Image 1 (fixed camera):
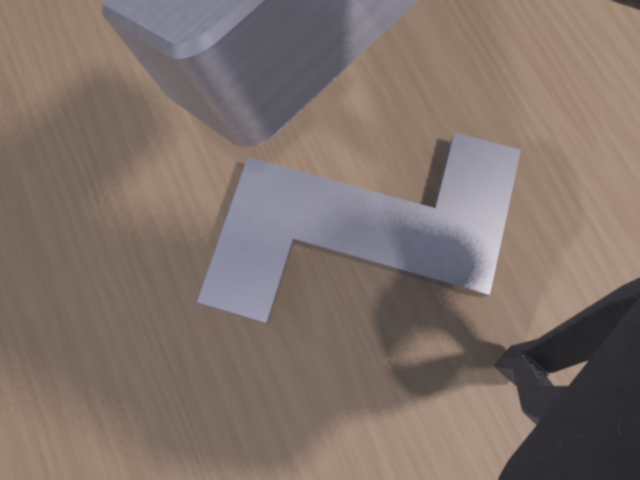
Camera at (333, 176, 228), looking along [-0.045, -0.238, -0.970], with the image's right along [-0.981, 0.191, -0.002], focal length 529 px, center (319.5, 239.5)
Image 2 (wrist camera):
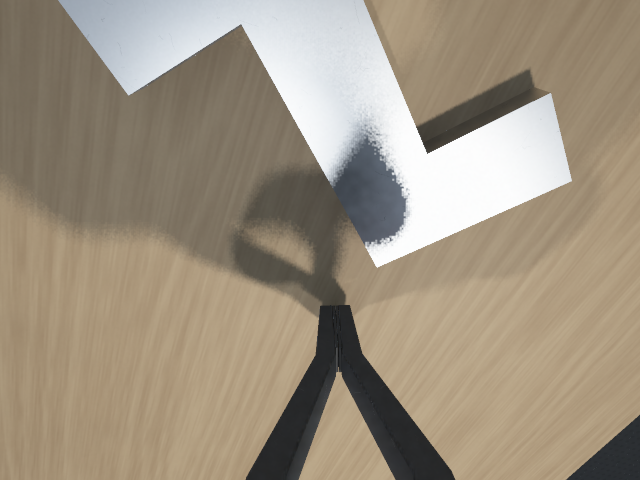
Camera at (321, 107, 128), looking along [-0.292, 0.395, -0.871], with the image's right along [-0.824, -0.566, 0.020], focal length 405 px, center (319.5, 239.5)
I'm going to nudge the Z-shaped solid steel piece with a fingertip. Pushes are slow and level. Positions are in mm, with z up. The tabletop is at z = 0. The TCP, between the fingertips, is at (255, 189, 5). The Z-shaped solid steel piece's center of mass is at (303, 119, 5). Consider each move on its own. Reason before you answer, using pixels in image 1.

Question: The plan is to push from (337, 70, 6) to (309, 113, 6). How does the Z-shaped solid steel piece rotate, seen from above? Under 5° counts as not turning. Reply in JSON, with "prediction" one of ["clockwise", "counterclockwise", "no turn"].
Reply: Center of mass: (363, 226)
Path: (266, 137) to (347, 214)
Looking along the push, its line passes 1 mm right of the center of mass.
The fingertip meets that side 61° from head-on, so it slides along it, and the force ends up right of the center of mass.
That turns it counterclockwise.
Answer: {"prediction": "counterclockwise"}

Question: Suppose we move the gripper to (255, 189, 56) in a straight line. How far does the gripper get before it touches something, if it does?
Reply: Path of the gripper's tip: (513, 365) to (571, 363)
Height above the table: 5 mm to 56 mm
Nothing is in the way.
Answer: All the way
